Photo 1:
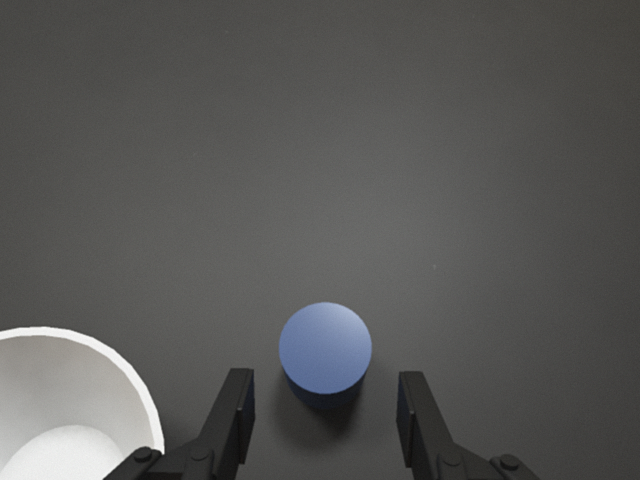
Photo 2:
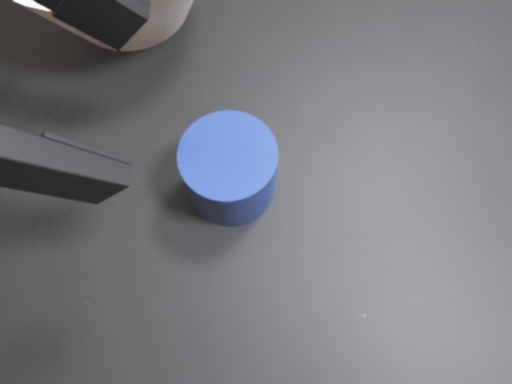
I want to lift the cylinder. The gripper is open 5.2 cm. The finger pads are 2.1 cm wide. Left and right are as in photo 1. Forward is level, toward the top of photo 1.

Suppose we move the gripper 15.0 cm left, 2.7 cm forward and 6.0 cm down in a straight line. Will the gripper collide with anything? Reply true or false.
true
